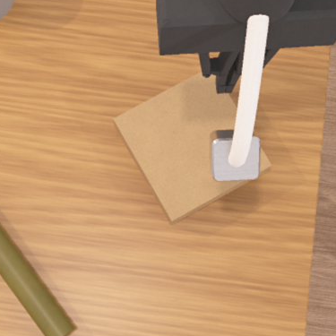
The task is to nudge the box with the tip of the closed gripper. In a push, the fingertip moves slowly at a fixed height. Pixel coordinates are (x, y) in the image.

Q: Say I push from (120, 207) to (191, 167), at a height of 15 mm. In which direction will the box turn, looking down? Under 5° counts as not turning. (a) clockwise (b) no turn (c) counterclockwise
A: c
